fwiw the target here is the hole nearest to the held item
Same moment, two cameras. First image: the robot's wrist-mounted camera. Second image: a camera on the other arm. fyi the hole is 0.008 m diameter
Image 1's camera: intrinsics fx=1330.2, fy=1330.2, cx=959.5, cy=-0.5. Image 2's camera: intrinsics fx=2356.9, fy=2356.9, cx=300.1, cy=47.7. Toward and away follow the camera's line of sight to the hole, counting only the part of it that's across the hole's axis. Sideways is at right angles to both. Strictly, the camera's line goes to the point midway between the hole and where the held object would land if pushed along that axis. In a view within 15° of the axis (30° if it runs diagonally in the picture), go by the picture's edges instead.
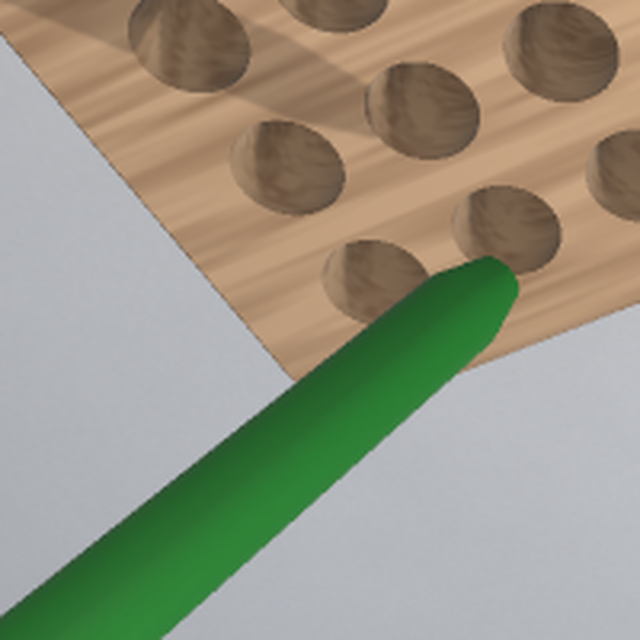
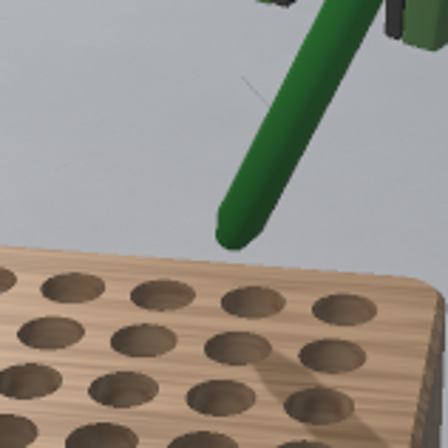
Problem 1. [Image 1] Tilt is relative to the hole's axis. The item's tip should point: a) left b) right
a

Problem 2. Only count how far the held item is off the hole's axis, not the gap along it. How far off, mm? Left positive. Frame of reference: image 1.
-1 mm

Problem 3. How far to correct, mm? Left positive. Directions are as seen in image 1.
1 mm

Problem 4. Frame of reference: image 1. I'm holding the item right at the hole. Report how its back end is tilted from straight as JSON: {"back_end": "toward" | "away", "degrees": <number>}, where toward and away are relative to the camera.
{"back_end": "away", "degrees": 13}

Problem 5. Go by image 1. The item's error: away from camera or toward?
Toward the camera.

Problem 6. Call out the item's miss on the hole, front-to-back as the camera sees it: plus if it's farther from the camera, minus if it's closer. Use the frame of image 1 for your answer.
-3 mm

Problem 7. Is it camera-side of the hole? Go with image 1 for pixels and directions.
Yes.
